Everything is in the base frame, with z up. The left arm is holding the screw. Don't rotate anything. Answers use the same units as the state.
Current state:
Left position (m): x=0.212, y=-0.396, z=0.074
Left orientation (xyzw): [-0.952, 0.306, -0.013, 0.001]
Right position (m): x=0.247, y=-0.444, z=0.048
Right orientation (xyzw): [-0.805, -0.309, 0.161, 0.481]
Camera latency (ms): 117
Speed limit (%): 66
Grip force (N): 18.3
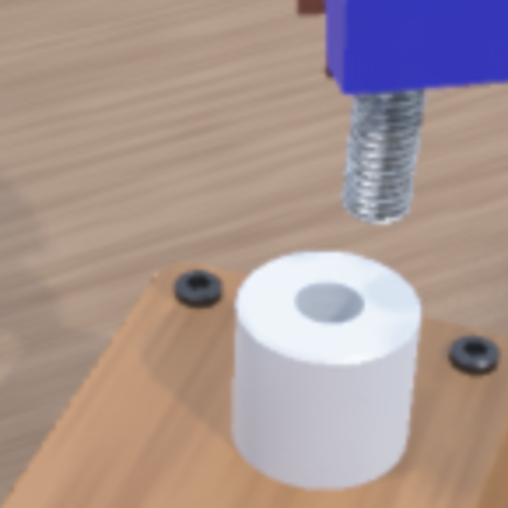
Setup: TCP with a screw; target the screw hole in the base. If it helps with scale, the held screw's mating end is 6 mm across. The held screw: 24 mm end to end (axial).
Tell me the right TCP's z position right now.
0.048
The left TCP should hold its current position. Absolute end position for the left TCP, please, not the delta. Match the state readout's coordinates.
x=0.212, y=-0.396, z=0.074
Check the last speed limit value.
66%
